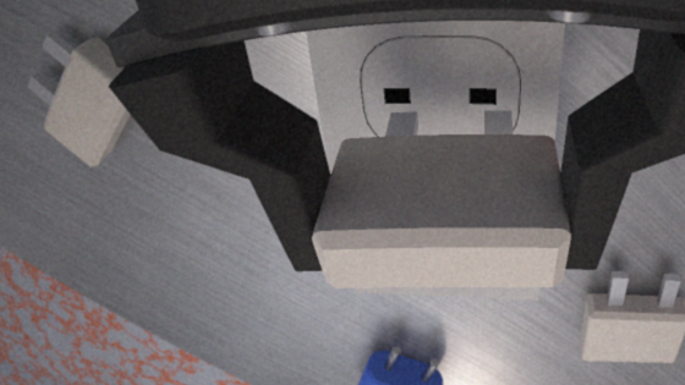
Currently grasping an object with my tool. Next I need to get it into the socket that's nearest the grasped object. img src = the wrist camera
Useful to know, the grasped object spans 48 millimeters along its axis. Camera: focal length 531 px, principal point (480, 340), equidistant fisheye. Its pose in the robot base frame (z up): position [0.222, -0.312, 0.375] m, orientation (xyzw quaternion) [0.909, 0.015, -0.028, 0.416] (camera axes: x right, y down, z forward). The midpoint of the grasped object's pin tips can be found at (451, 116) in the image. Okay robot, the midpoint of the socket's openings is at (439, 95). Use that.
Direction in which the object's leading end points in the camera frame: [0.00, -0.83, 0.55]
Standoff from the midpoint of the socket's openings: 11.4 mm
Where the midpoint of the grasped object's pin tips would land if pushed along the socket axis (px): (456, 98)
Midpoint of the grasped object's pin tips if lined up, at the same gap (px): (433, 113)
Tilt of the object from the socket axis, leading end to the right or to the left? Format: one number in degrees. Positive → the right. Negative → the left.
-6
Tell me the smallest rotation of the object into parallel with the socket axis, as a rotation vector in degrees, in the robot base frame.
[-7, -4, 0]
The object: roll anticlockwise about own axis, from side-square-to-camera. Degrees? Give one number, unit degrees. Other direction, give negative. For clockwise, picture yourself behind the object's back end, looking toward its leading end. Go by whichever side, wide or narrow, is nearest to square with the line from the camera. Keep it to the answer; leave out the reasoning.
6
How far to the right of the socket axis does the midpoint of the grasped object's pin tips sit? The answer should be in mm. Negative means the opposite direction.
4.2
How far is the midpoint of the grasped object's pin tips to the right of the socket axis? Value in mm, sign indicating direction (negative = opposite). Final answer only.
4.2
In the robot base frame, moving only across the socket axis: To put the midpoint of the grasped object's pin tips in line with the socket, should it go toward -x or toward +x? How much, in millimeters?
4.2 mm -x
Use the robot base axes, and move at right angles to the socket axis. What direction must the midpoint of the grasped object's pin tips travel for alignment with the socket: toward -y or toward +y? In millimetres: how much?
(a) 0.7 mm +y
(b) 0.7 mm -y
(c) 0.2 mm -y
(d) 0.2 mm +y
a
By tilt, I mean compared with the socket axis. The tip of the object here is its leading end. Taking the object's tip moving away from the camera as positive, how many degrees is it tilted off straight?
-6°
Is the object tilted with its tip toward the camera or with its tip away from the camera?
It's tilted 6° with its tip toward the camera.
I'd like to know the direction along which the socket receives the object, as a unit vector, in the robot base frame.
[0.00, 0.00, -1.00]
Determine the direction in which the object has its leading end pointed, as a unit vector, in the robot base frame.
[-0.06, 0.13, -0.99]
